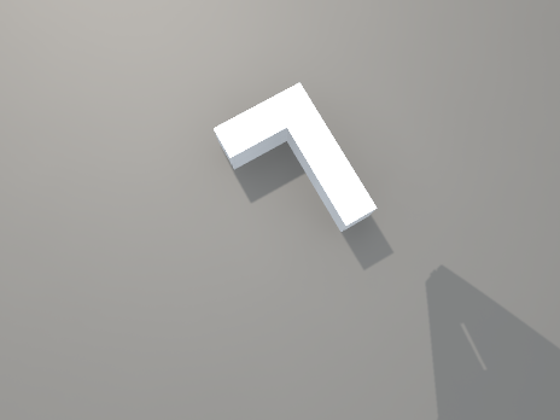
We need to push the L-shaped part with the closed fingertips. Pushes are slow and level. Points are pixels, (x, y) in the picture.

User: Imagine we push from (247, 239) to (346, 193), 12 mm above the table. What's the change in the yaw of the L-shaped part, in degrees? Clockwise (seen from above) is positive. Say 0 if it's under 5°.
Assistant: -21
